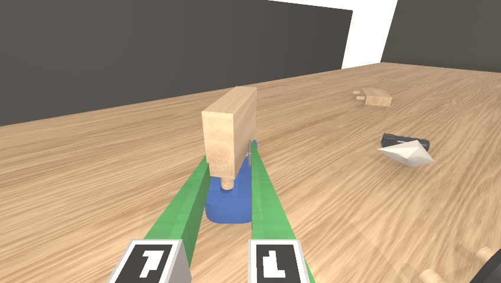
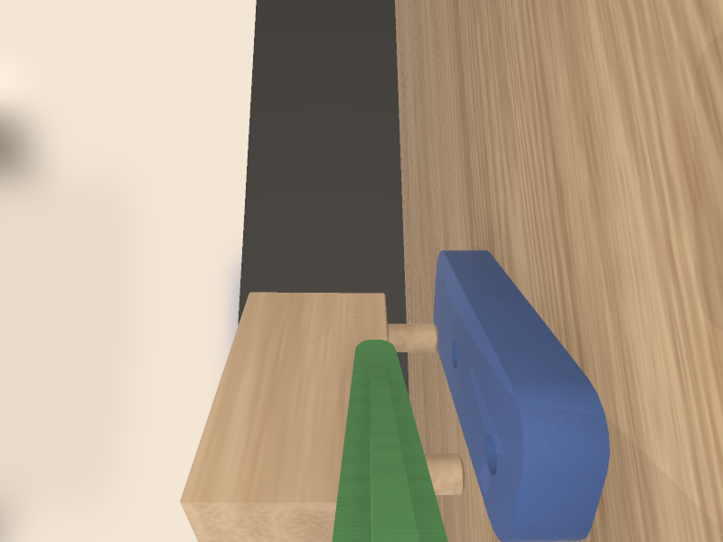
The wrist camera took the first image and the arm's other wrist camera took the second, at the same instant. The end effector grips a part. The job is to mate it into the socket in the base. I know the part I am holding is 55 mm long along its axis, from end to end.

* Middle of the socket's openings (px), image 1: [228, 171]
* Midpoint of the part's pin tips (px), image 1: [236, 168]
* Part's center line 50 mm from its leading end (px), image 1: [234, 104]
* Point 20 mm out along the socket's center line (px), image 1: [227, 150]
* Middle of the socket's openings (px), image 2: [470, 396]
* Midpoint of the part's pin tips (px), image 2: [446, 395]
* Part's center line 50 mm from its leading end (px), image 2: [247, 395]
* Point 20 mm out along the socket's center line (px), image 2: [397, 398]
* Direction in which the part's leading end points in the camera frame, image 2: [1.00, 0.01, 0.02]
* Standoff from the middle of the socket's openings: 8.4 mm
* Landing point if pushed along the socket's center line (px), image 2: [479, 395]
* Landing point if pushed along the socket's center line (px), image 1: [236, 177]
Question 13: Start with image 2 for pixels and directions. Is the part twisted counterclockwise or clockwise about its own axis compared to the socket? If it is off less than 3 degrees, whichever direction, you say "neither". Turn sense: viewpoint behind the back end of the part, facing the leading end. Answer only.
Clockwise
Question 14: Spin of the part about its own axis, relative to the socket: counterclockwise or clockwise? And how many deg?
Clockwise, 13 degrees
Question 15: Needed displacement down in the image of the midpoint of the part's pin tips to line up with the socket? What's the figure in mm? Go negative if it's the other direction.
+0.3
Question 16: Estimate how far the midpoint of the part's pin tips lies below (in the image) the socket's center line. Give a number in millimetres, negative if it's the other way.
-0.3
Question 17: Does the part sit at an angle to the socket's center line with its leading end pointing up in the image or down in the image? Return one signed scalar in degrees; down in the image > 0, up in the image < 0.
+1
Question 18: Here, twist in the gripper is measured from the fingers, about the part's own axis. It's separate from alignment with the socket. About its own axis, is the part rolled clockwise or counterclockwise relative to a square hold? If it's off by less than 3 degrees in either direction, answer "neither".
Clockwise
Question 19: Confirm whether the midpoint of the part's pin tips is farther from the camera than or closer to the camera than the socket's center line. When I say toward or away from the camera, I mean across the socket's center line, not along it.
Closer
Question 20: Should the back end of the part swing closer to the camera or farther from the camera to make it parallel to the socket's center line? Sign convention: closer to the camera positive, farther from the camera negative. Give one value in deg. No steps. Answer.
0
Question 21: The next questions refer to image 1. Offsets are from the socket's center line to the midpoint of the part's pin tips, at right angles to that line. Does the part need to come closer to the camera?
No.
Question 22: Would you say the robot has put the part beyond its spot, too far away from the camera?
No
